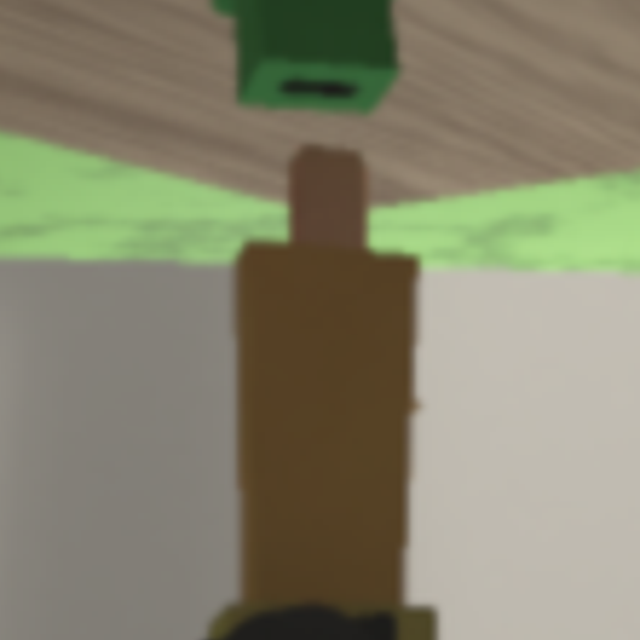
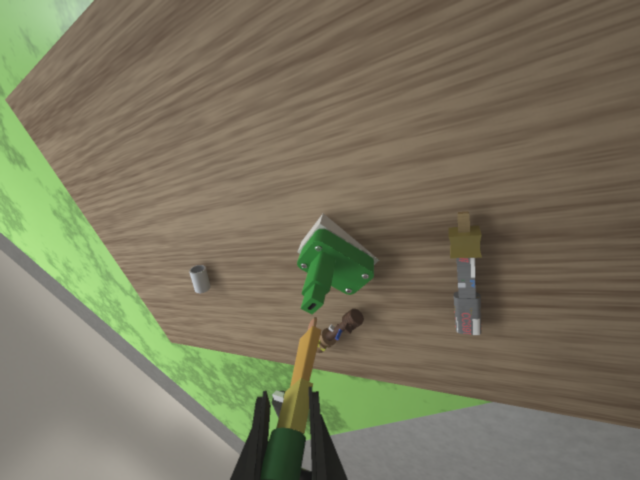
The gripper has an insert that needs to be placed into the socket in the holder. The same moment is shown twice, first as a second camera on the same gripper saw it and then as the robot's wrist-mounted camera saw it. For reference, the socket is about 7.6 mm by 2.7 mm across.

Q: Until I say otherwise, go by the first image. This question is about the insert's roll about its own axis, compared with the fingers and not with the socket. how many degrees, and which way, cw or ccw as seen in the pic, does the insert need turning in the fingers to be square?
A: 31° ccw

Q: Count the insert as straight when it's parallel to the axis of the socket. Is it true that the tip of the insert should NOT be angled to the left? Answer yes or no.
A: no

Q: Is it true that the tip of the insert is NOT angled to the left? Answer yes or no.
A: yes

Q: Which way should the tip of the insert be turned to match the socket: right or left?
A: Left

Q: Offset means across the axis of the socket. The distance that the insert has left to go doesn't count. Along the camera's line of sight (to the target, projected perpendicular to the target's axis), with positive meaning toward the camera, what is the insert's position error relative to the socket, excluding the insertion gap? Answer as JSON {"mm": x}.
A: {"mm": 2.7}

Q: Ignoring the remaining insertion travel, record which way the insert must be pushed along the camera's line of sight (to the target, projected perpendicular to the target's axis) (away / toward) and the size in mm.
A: Away, 2.7 mm

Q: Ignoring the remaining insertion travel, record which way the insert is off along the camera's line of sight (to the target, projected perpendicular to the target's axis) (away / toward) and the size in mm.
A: Toward, 2.7 mm
